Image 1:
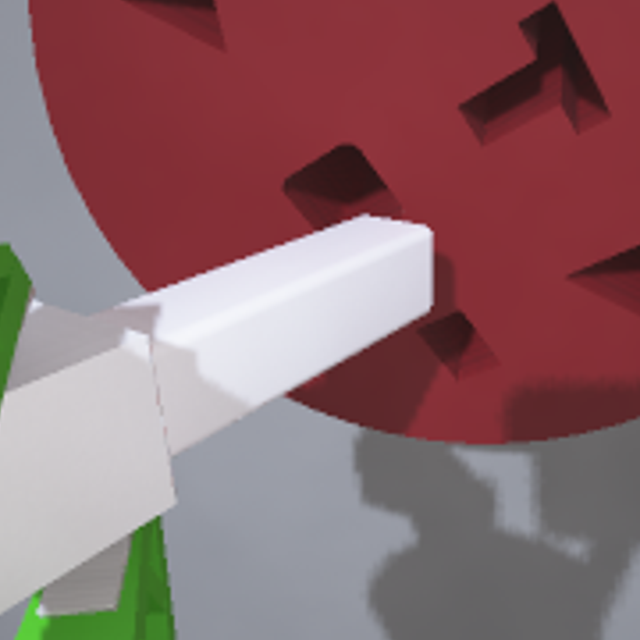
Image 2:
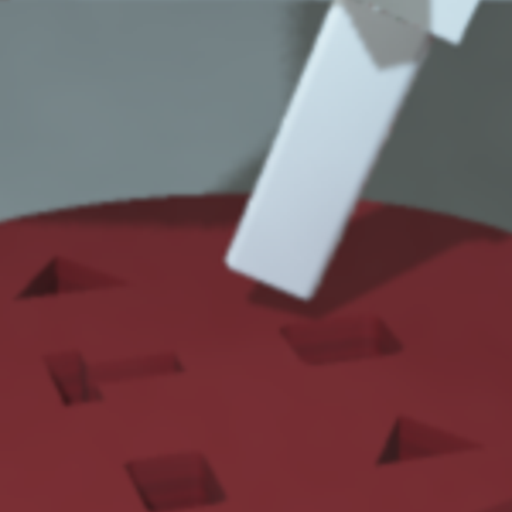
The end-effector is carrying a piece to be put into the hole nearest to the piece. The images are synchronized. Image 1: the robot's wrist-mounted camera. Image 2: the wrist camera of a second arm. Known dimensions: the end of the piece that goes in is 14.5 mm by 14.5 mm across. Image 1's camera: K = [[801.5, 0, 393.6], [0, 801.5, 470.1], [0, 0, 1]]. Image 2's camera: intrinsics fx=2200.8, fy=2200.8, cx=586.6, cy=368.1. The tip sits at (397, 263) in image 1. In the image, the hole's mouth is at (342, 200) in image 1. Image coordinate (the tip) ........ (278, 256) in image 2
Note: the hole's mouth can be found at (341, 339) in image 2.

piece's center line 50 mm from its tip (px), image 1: (170, 368)
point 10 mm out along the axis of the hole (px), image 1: (331, 234)
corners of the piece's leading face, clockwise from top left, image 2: (251, 215), (325, 246), (305, 298), (230, 267)
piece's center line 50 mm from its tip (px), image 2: (380, 25)
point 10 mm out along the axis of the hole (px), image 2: (340, 279)
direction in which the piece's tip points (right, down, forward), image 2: [-0.38, 0.62, 0.69]
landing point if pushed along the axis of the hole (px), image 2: (280, 322)
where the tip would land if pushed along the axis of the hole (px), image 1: (407, 223)

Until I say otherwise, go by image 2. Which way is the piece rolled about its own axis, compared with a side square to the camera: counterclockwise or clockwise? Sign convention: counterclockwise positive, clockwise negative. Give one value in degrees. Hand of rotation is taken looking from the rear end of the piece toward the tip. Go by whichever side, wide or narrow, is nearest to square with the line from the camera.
+1

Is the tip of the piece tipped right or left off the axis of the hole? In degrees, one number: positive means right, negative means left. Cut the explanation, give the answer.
-18

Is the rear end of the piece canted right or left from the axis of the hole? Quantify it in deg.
right, 18°

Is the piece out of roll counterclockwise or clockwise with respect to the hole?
clockwise

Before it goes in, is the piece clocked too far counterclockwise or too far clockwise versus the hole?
clockwise

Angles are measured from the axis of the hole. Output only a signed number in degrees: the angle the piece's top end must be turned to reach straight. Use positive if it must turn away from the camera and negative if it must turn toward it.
26

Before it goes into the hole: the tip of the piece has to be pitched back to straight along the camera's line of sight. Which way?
Toward the lens

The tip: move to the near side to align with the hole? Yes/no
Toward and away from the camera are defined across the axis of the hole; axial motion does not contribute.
yes

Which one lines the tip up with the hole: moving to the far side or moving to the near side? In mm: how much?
near side, 7.1 mm
